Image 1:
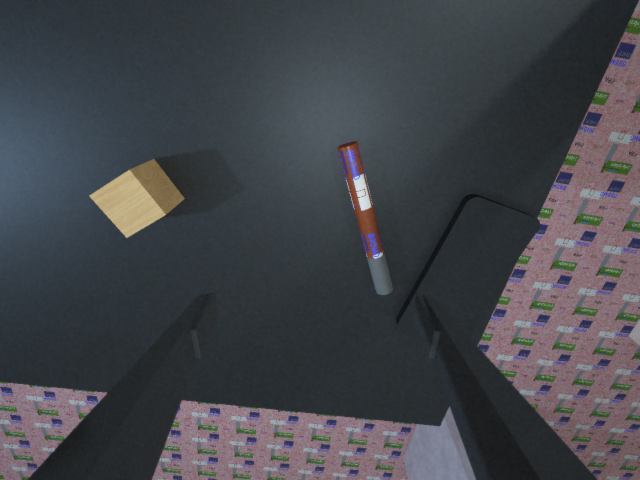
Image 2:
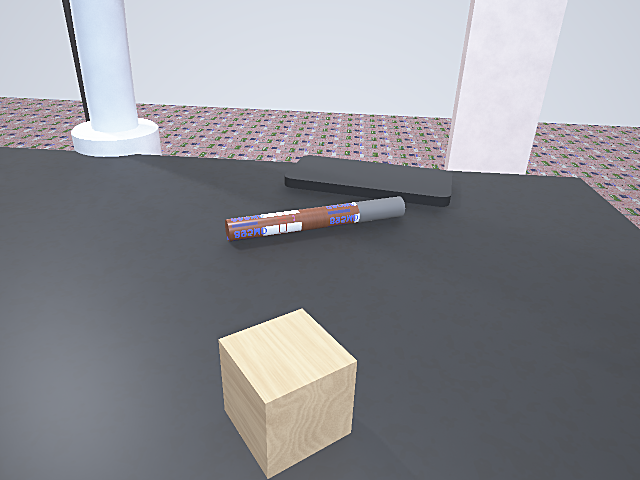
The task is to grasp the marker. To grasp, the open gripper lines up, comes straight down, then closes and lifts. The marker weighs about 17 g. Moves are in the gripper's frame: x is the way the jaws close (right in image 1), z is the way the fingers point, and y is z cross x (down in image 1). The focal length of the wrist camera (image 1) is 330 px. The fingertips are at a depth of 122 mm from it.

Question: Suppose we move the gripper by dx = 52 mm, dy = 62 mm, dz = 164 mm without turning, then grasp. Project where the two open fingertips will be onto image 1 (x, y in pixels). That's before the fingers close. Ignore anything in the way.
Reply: (333, 252) and (414, 252)

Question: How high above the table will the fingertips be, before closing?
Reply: 7 mm

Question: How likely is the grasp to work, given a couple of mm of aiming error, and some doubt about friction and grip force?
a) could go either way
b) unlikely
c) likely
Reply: c
